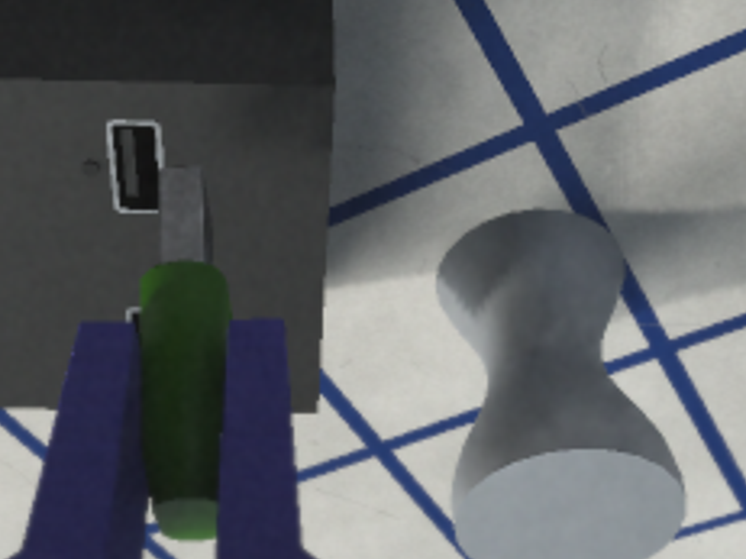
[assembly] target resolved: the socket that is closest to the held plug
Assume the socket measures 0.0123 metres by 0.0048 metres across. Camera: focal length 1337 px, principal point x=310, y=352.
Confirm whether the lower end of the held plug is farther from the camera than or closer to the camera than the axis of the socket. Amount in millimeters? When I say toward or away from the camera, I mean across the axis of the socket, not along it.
closer, 6 mm
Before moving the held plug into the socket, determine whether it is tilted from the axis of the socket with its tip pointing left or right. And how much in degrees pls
left, 6°
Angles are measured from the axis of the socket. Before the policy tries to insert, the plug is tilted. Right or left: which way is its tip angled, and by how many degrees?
Left, 6 degrees
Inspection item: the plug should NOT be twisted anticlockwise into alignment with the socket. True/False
True
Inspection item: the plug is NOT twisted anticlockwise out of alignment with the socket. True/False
False
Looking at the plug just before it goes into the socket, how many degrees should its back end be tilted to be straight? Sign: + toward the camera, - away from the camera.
+17°
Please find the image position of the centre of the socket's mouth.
x=136, y=168
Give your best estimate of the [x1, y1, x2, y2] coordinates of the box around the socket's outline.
[111, 124, 160, 209]
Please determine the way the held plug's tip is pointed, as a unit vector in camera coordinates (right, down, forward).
[-0.05, -0.91, 0.41]
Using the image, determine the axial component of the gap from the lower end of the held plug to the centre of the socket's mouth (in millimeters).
10 mm
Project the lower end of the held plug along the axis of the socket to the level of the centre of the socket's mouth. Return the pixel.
x=191, y=135
